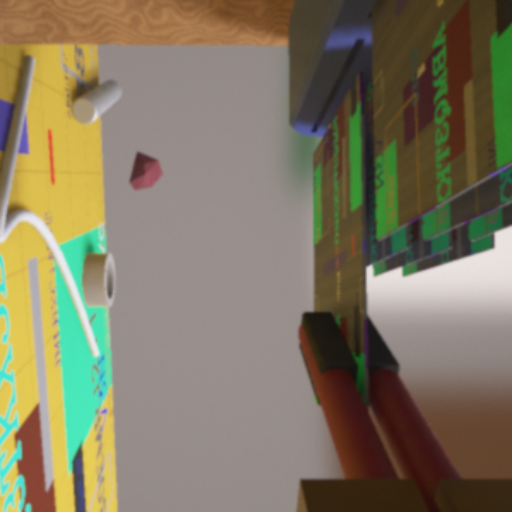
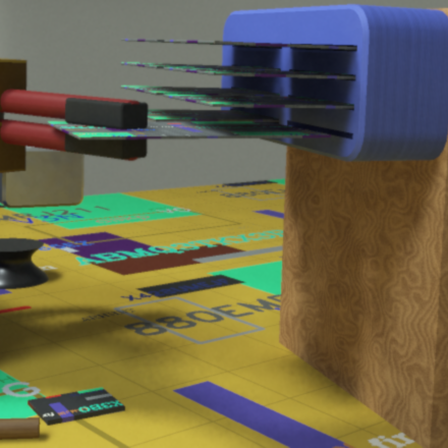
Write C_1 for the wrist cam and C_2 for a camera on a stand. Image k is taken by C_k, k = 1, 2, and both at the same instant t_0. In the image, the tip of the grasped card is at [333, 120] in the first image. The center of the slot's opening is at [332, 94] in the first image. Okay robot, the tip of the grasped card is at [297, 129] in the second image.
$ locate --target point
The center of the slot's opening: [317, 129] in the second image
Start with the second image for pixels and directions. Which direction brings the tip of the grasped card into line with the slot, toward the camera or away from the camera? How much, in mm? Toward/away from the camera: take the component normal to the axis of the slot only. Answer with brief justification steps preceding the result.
The second image: leading end at [297, 129], slot at [317, 129]
The first image: leading end at [333, 120], slot at [332, 94]
Let g be the gap along the axis, d the offset away from the second image's camera, and s the offset downward in the second image
s ≈ 0.0 mm
In the second image it looks 7.3 mm out along the axis: 0.9 g + 0.44 d = 7.3
In the first image it looks 7.3 mm out along the axis: 0.9 g - 0.44 d - 0.07 s = 7.3
Solving: g = 8.1 mm, d = 0.0 mm
Final answer: 0.0 mm

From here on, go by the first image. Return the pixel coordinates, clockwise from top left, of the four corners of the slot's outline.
[356, 39], [365, 39], [316, 132], [310, 132]

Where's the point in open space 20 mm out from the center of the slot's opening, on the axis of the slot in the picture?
[334, 159]

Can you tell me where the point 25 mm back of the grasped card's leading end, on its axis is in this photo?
[334, 202]

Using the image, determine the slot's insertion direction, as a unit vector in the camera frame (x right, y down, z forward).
[0.01, -1.00, 0.09]

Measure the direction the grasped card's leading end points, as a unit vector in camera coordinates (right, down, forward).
[0.01, -1.00, 0.09]

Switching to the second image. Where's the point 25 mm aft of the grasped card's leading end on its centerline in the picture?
[234, 129]

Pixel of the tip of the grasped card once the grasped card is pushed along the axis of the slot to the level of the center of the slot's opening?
[317, 129]

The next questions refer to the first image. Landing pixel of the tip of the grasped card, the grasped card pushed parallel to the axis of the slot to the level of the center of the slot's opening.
[333, 94]

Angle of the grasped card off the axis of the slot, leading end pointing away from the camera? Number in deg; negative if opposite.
0
